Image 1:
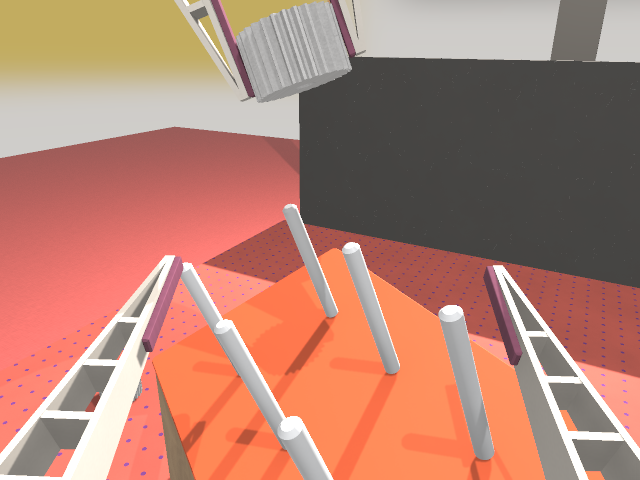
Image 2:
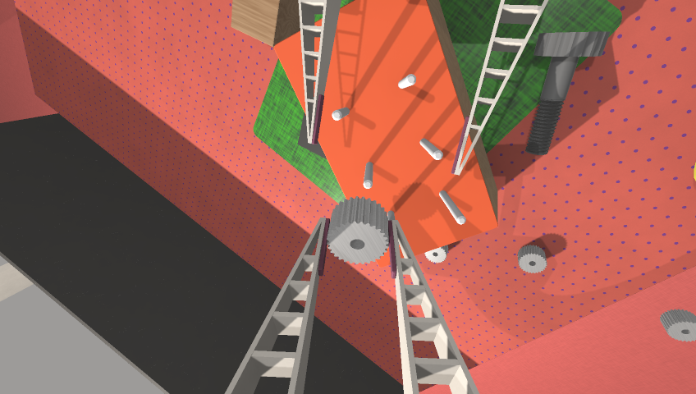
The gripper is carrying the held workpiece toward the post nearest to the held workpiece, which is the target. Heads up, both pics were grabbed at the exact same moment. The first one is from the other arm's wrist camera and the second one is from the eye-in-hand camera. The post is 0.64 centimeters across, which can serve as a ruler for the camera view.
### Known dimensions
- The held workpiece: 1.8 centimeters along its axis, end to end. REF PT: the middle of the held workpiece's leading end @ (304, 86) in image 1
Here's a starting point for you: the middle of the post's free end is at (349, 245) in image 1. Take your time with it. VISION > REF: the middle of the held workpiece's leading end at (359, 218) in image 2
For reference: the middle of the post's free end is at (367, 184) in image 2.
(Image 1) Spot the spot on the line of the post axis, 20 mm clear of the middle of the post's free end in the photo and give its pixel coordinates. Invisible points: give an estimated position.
(332, 196)

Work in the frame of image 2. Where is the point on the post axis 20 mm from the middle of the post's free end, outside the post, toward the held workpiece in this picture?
(367, 193)

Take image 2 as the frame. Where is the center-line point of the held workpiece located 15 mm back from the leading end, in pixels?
(357, 239)

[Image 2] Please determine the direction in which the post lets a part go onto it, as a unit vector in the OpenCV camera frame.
[0.08, -0.35, 0.93]

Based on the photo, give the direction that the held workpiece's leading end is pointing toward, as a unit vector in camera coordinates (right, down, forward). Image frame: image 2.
[0.08, -0.64, 0.77]

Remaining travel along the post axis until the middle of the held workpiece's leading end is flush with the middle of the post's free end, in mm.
55.7 mm

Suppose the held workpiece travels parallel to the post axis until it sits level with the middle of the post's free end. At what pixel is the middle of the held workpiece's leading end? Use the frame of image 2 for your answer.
(363, 187)

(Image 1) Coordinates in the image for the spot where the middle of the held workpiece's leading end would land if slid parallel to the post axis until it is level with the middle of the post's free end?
(356, 239)

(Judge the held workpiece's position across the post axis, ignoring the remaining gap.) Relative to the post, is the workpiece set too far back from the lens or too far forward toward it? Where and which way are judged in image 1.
Too far back from the lens, 2.1 mm.

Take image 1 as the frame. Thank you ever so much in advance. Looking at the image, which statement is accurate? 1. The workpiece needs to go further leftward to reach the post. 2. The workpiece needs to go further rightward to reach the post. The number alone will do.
1

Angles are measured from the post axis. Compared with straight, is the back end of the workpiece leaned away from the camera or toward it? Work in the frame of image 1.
Away from the camera

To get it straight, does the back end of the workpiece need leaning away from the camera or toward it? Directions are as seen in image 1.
Toward the camera
